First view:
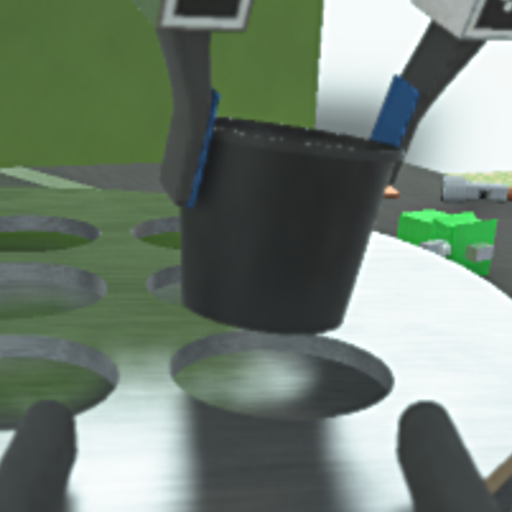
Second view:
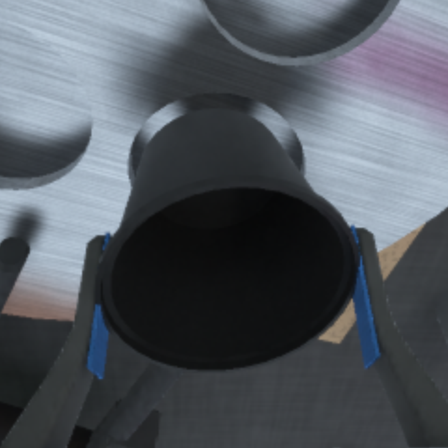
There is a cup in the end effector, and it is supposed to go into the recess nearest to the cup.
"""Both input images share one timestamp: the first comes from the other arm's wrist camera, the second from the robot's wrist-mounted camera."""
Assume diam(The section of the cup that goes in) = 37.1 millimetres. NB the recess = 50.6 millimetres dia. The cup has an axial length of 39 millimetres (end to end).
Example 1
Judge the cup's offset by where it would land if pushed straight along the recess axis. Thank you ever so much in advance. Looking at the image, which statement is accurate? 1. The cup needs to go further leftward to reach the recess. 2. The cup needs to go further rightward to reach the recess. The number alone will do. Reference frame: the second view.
2
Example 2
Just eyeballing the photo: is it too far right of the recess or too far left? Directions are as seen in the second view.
It's too far left.
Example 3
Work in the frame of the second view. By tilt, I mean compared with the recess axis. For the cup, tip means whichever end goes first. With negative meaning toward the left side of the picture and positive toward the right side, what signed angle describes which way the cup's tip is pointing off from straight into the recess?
-6°
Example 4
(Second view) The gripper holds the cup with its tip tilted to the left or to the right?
The tip is tilted to the left.
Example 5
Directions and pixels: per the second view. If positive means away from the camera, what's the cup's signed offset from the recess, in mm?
-8.1 mm
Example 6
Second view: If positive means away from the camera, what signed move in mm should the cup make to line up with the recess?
+8.1 mm
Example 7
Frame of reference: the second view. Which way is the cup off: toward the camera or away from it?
Toward the camera, 8.1 mm.
